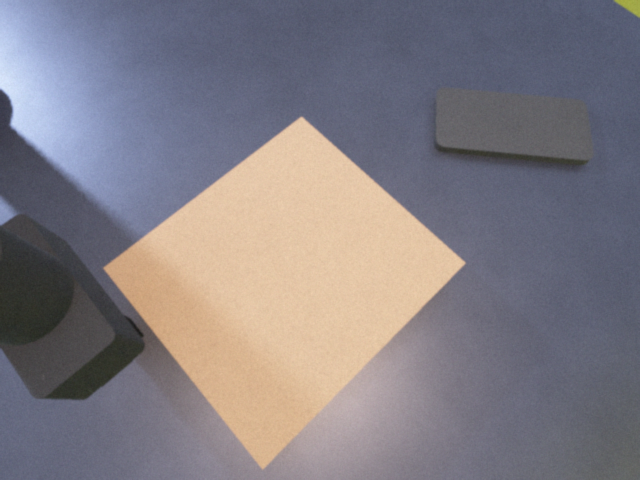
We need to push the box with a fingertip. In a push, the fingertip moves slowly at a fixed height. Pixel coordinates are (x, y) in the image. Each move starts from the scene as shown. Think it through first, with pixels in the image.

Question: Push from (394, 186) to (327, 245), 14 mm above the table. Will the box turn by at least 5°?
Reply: Center of mass: (287, 273)
Looking along the push, its line passes 2 mm left of the center of mass.
That leaves almost no lever to turn it.
Answer: No.

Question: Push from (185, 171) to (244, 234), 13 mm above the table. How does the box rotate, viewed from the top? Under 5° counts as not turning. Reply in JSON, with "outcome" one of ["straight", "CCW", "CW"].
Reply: Center of mass: (287, 273)
Looking along the push, its line passes 2 mm right of the center of mass.
That leaves almost no lever to turn it.
Answer: {"outcome": "straight"}
